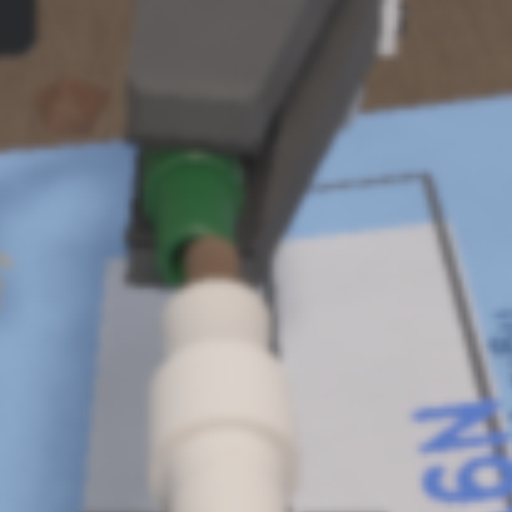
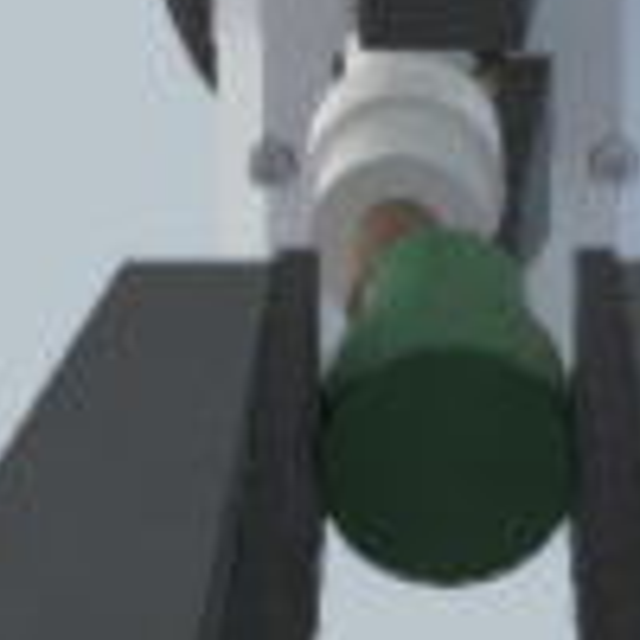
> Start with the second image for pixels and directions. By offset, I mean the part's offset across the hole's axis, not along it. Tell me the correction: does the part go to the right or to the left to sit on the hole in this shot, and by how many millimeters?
To the right, 2.8 millimeters

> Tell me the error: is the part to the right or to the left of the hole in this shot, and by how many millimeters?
To the left, 2.8 millimeters

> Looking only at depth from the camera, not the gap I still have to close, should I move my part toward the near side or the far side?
Toward the near side.

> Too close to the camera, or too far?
Too far.
